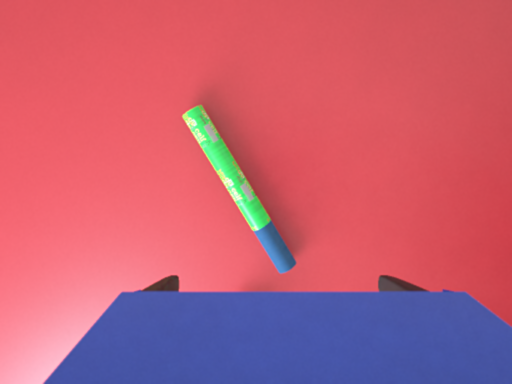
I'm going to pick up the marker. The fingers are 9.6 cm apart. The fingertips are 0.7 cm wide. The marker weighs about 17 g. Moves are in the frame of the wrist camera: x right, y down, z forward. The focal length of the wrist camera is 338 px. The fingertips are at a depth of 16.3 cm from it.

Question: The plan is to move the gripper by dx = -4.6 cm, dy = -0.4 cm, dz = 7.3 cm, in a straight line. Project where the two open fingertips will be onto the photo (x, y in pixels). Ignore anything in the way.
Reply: [137, 249] and [274, 248]

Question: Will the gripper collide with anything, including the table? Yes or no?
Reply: No
